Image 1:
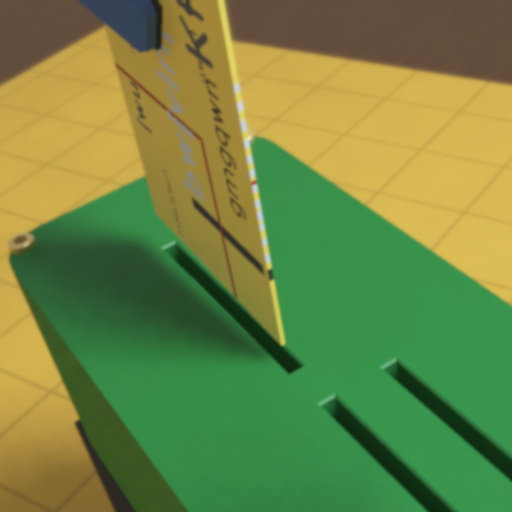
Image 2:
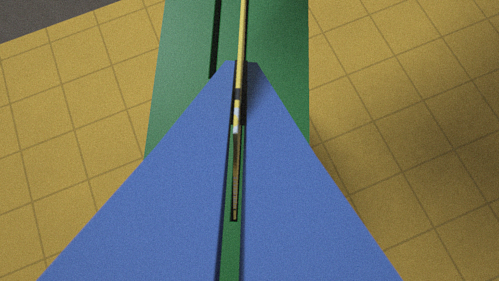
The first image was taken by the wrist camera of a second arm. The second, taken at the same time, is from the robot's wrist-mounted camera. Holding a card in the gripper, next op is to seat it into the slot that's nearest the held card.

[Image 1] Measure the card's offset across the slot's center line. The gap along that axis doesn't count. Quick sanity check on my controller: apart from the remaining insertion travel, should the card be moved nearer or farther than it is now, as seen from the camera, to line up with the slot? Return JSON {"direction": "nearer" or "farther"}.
{"direction": "nearer"}
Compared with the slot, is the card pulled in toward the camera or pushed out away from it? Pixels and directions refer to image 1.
Pushed out
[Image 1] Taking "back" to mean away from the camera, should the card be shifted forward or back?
forward
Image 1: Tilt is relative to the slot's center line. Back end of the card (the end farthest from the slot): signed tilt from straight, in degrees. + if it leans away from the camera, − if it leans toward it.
-4°
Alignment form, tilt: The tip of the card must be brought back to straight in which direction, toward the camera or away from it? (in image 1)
The tip must be brought back 4° toward the camera.
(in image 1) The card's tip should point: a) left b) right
b
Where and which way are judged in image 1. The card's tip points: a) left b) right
a
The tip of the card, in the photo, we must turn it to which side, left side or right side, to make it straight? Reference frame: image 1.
right
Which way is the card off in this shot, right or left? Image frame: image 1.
It's off to the left.
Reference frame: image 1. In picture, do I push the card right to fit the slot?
Yes
